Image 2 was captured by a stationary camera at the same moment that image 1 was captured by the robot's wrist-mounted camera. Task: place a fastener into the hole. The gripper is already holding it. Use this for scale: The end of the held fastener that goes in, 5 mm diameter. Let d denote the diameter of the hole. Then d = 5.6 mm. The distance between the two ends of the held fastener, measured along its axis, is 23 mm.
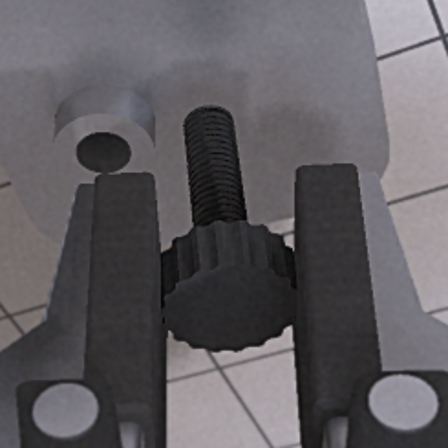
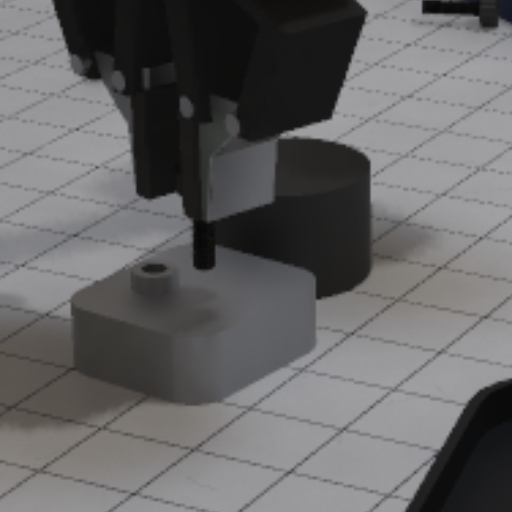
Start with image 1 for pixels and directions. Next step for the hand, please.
Swing the fastener's rear end 3.9 degrees to the left, pivoting on its tip. Shift the fastener 10 mm to the left and 6 mm away from the viewer. Then slide it straight in.
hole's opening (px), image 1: [103, 152]
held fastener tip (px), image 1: [208, 122]
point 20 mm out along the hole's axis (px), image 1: [95, 304]
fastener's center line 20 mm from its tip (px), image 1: [227, 284]
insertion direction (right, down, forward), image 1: [0.05, -0.76, 0.65]
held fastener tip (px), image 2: [204, 265]
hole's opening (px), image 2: [154, 268]
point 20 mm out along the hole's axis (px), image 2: [151, 181]
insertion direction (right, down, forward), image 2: [0.00, 0.92, 0.40]
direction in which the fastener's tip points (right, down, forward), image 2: [-0.02, 0.89, 0.46]
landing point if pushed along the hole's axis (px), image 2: [204, 276]
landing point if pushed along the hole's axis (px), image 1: [208, 106]
